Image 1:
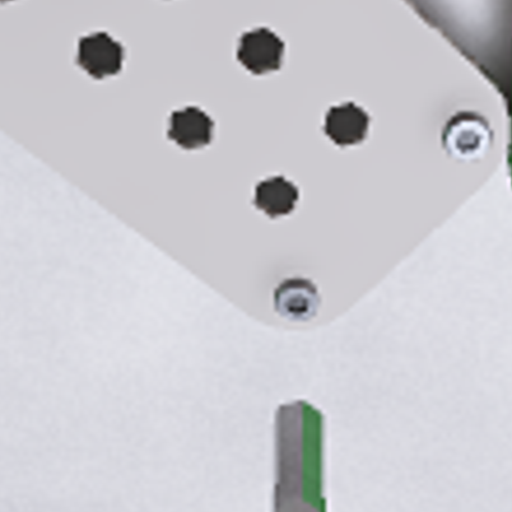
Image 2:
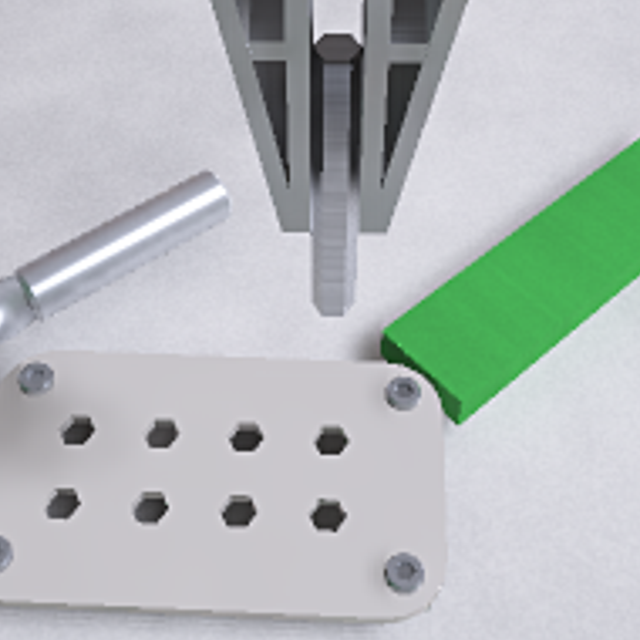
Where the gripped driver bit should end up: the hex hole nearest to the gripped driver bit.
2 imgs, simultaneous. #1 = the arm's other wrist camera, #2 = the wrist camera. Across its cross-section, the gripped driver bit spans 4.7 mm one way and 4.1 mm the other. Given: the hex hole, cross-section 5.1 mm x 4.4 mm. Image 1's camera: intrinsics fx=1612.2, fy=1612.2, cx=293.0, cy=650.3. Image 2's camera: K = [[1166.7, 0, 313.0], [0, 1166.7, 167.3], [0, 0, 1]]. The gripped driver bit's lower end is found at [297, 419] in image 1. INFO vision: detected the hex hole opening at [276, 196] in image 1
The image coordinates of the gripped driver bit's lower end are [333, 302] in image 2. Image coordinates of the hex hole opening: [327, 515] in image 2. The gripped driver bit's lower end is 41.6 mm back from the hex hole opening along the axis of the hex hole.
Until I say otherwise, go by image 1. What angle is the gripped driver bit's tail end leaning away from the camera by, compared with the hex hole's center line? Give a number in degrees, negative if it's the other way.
0

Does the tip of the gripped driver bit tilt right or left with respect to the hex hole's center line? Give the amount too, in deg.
0°

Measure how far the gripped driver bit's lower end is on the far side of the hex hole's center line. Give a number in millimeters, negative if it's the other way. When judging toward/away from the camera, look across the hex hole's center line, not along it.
-2

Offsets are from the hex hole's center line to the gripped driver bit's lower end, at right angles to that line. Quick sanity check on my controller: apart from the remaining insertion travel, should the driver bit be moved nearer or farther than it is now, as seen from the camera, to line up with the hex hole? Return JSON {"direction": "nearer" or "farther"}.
{"direction": "farther"}
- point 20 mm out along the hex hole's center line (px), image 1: [274, 302]
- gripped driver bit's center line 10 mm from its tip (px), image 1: [297, 492]
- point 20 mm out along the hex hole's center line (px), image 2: [328, 434]
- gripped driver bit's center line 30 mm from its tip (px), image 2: [336, 94]
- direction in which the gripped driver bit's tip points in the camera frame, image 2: [0.00, 0.69, 0.73]
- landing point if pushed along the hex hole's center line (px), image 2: [329, 493]
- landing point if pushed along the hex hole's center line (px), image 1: [297, 177]
